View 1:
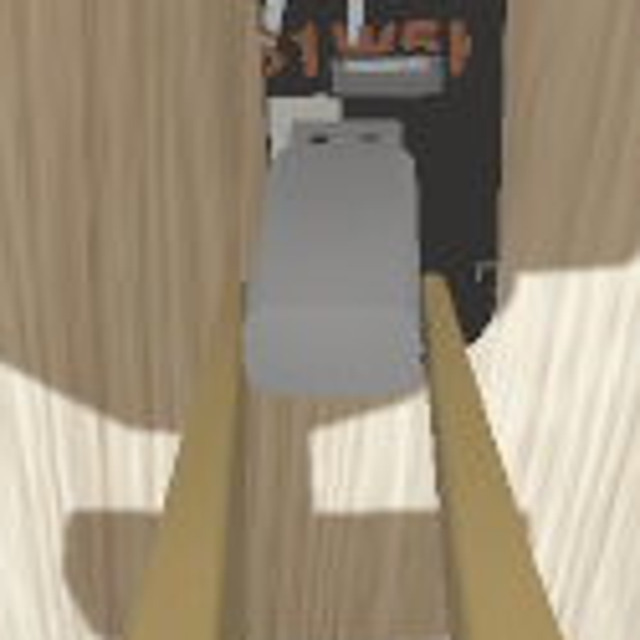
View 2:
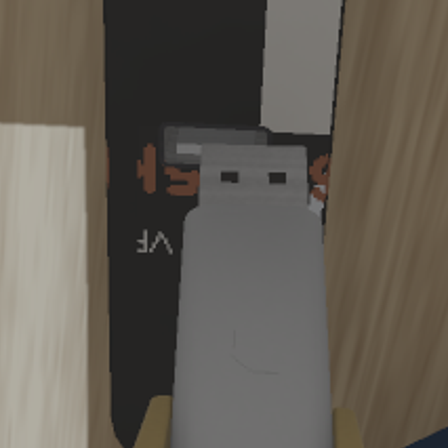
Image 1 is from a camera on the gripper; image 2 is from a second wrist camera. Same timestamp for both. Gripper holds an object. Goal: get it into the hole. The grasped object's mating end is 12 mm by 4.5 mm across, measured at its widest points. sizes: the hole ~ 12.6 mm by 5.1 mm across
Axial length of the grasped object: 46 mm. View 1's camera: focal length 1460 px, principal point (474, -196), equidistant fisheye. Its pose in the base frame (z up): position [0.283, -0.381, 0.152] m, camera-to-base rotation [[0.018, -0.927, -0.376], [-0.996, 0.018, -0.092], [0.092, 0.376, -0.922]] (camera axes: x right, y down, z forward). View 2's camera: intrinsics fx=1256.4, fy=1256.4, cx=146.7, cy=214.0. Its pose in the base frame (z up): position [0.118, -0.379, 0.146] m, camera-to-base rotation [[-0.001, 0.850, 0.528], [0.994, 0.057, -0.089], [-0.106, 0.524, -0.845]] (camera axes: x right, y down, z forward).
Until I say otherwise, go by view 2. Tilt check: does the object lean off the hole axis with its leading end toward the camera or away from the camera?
Toward

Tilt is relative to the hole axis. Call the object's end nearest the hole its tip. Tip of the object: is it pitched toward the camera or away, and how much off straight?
Toward, 12°

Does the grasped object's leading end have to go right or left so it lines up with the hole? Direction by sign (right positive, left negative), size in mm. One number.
-4.6

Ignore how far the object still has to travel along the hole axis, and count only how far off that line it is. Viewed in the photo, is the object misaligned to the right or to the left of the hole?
Right

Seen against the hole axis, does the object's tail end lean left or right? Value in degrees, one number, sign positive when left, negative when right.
-3

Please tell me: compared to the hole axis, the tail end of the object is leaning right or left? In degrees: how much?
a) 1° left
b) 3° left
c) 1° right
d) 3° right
d

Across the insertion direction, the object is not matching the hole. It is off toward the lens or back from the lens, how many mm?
Toward the lens, 3.3 mm.

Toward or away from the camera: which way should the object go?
Away from the camera

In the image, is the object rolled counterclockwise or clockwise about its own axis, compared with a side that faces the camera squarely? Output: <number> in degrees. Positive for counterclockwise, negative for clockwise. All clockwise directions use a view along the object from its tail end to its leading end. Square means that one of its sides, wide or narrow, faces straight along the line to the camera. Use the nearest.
-2
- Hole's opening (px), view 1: (386, 76)
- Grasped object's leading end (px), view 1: (346, 137)
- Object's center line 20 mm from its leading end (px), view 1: (341, 215)
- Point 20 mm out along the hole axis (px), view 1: (394, 180)
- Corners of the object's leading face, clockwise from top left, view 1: (292, 119), (400, 118), (401, 155), (293, 156)
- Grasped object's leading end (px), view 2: (253, 158)
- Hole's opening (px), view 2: (215, 147)
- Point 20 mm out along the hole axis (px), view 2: (204, 234)
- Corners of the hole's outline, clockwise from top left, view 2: (164, 126), (267, 131), (265, 167), (163, 162)
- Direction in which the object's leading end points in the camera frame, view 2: [0.06, -0.70, 0.71]
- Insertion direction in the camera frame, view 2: [0.11, -0.52, 0.84]
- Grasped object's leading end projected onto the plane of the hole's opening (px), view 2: (255, 127)
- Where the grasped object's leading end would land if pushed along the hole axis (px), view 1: (345, 99)
